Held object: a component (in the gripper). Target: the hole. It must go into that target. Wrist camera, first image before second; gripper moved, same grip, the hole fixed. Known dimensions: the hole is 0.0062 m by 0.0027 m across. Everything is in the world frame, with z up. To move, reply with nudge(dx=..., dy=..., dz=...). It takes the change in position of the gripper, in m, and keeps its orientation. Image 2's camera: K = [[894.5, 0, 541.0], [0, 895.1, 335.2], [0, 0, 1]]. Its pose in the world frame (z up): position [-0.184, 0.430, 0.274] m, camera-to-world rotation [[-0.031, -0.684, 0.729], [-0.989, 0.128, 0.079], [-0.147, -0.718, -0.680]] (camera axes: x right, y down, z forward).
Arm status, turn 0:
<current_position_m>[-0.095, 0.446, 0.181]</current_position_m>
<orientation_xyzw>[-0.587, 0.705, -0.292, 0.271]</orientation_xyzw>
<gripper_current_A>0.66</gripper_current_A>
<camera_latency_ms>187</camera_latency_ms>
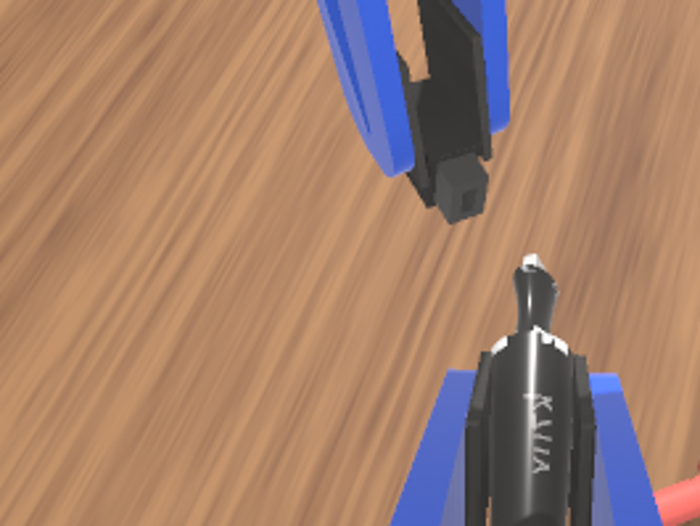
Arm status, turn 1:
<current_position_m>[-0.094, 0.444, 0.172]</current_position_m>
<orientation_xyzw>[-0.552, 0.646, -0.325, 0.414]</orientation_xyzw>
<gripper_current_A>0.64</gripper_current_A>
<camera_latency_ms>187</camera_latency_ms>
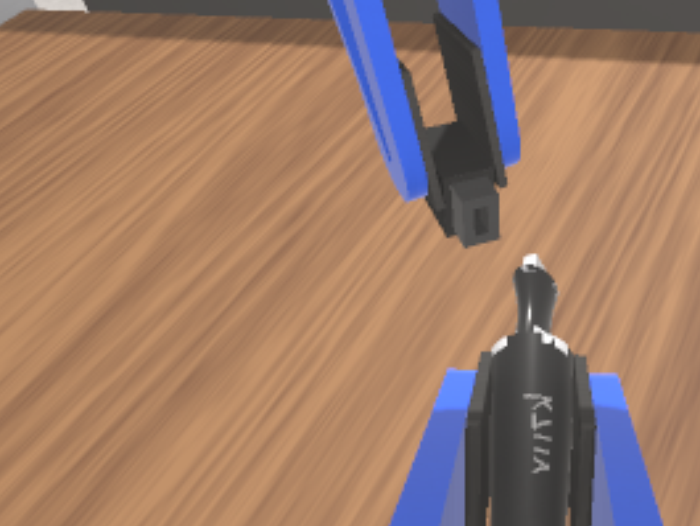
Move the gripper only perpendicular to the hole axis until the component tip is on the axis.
nudge(dx=-0.001, dy=0.003, dz=-0.003)
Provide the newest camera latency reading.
187 ms
